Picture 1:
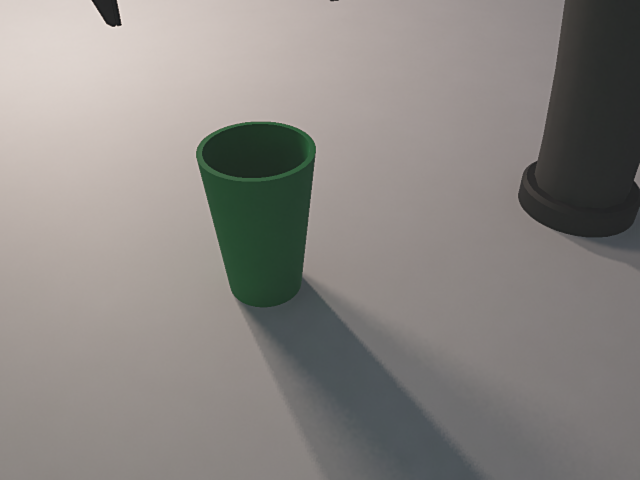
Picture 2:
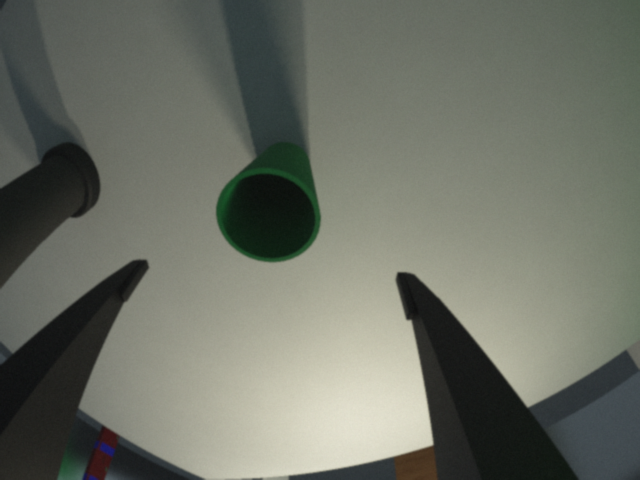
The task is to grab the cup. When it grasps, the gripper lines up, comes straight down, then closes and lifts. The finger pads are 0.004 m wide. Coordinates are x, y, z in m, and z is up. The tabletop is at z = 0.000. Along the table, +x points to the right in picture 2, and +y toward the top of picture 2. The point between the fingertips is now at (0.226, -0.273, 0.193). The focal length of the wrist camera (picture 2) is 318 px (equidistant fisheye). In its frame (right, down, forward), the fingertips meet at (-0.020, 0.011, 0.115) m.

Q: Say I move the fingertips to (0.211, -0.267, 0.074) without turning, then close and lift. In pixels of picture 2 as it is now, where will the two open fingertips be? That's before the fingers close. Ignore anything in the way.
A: (205, 157) and (341, 160)

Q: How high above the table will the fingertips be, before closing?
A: 0.074 m

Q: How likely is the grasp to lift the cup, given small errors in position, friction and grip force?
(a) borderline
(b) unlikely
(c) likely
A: b
